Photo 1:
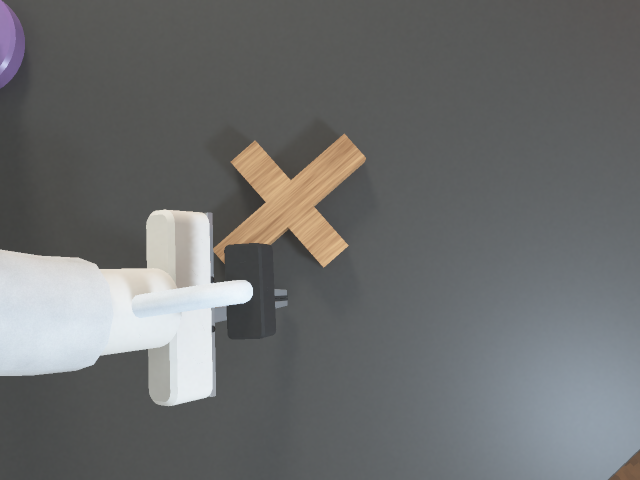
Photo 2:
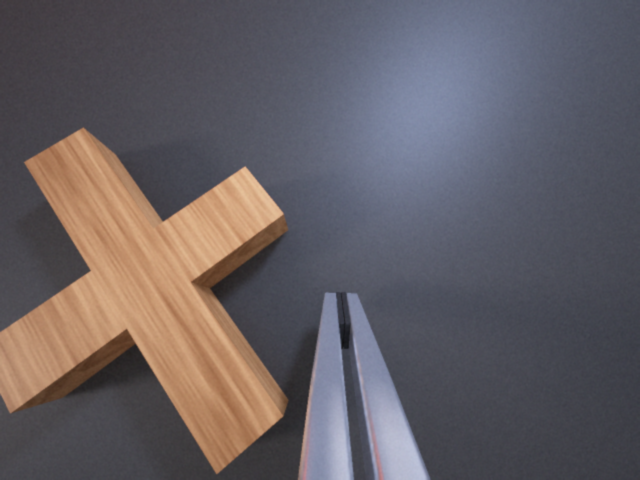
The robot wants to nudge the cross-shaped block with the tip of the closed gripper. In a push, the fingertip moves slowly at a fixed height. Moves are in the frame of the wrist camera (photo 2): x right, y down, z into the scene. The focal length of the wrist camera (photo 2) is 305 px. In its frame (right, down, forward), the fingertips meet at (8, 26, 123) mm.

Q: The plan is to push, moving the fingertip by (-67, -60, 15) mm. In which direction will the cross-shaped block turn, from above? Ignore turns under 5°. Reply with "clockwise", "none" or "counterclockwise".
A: counterclockwise

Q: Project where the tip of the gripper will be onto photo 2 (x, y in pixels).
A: (189, 162)
